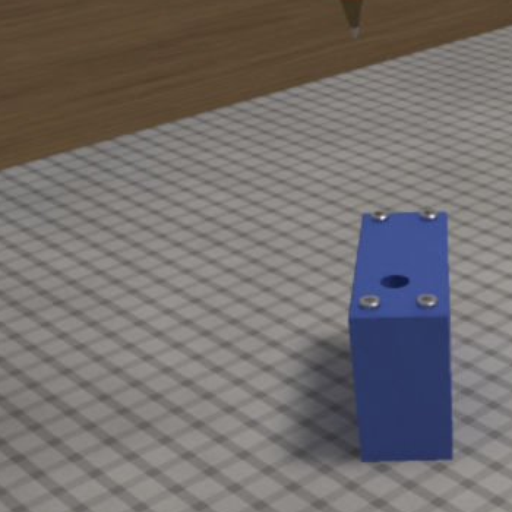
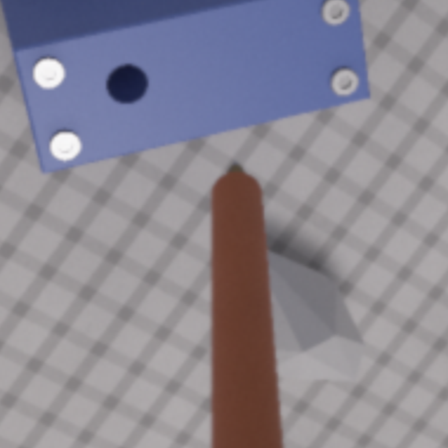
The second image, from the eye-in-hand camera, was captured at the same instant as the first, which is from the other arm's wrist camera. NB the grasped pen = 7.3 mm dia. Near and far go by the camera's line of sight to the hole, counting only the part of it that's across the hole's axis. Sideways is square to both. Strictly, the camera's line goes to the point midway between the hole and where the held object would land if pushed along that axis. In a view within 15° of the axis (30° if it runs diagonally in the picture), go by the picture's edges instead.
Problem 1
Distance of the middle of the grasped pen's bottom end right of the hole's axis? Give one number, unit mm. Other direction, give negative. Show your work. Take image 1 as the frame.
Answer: Leading end at (355, 37), hole at (394, 281)
Gap along the axis ≈ 61.4 mm
Pushed straight in, it lands at (373, 268)
Its miss has a component of 20.8 px left
Scale that way ≈ 3.64 px/mm
Offset = 20.8 / 3.64 = 5.7 mm
Answer: -5.7

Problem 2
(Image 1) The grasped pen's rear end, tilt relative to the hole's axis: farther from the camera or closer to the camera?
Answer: Closer

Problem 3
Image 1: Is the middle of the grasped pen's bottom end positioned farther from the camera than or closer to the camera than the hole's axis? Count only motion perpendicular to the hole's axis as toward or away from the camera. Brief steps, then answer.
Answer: Image 1: leading end at (355, 37), hole at (394, 281)
Image 2: leading end at (235, 163), hole at (127, 84)
Let g be the gap along the axis, d the offset away from image 1's camera, and s the offset to the right in image 1
s ≈ -5.7 mm
In image 1 it looks 59.0 mm out along the axis: 0.9 g + 0.44 d = 59.0
In image 2 it looks 9.5 mm across the axis (right is positive): 0.99 d - 0.15 s = 9.5
Solving: g = 61.3 mm, d = 8.7 mm
Answer: Farther
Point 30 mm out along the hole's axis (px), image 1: (387, 174)
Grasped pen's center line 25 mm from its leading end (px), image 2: (238, 240)
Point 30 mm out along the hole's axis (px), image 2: (153, 139)
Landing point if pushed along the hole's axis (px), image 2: (163, 44)
